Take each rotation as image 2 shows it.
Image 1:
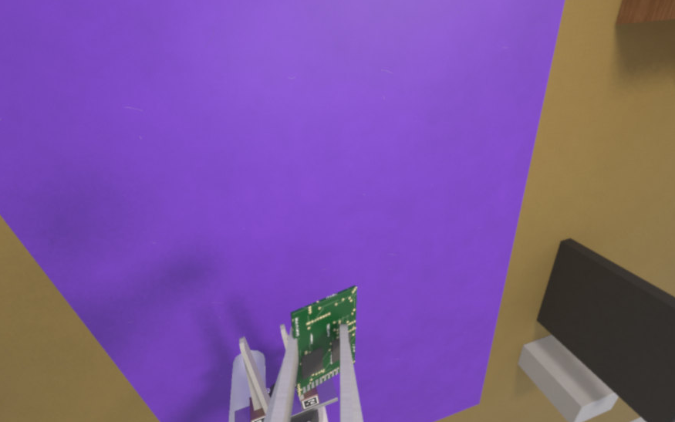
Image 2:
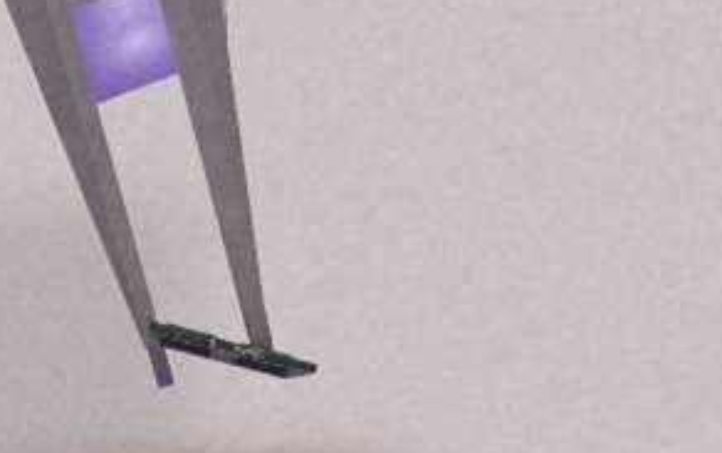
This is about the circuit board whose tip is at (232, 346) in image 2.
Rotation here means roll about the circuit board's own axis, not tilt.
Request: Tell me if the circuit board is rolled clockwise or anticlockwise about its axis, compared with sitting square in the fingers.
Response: Clockwise

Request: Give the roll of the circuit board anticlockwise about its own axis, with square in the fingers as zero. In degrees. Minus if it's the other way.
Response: -32
